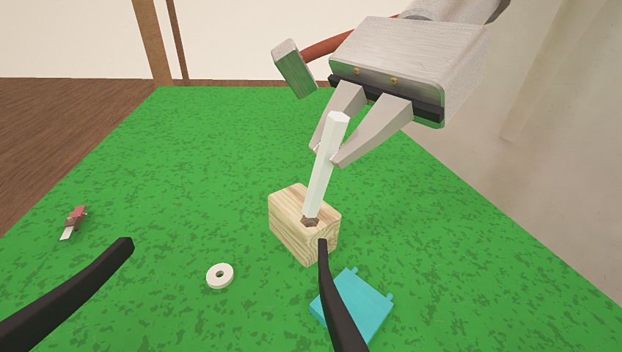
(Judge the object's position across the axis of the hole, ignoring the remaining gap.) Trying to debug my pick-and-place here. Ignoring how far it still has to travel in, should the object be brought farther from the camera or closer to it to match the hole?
Closer

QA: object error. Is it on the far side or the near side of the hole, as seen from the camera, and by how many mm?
Far side, 2 mm

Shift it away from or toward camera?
Toward

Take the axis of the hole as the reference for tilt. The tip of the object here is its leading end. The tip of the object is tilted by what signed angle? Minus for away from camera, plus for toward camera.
-6°

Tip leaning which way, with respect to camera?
Away from the camera.

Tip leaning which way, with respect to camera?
Away from the camera.

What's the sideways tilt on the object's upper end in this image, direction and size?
Right, 9°
